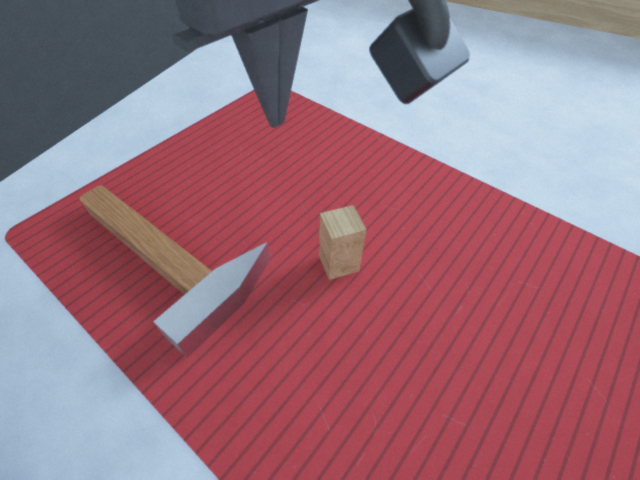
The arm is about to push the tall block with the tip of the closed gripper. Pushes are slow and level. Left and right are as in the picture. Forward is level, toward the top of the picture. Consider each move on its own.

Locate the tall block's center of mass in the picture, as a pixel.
(340, 243)

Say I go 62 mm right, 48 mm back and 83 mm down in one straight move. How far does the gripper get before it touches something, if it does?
About 95 mm

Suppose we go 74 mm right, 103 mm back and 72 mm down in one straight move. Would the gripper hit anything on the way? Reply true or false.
true

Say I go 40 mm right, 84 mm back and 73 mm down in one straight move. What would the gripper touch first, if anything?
The tall block
